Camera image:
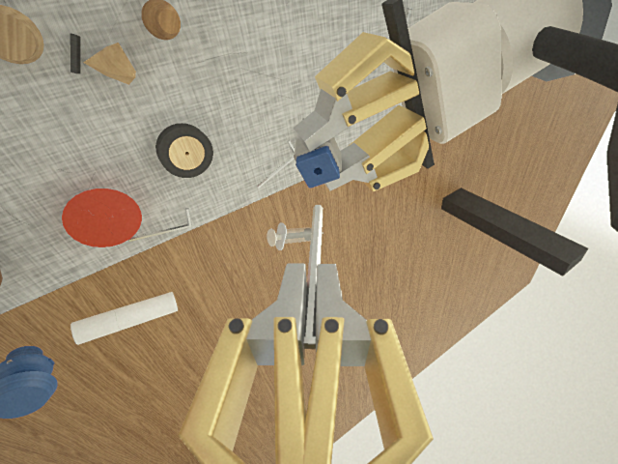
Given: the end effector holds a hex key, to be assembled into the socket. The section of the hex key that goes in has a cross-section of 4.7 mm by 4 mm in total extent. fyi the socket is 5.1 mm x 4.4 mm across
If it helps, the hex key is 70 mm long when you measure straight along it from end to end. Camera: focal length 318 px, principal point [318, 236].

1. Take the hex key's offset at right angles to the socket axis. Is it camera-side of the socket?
No.
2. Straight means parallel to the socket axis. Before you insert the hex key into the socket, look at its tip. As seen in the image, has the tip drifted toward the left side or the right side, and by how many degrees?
The right side, 2 degrees
